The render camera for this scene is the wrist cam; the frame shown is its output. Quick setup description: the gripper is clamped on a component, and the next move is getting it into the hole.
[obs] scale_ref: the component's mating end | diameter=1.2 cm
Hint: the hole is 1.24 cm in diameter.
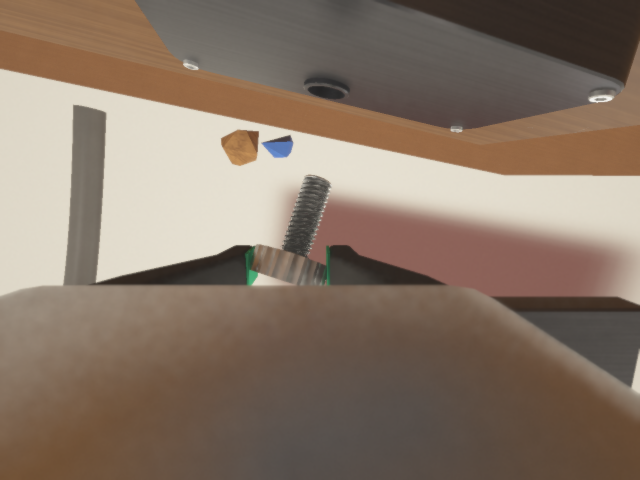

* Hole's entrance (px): [326, 92]
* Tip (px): [318, 181]
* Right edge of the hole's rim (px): [344, 96]
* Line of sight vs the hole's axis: 74°
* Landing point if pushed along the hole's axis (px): [330, 106]
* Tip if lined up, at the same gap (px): [312, 179]

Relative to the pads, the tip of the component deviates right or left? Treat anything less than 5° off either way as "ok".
Right

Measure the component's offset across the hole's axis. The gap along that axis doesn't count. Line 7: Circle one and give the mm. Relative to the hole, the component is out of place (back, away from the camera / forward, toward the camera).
Back, away from the camera, 15.0 mm

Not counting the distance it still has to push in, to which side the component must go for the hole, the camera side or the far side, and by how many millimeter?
To the camera side, 15.0 mm.

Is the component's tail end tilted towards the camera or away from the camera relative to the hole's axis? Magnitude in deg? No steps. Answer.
Towards, 18°
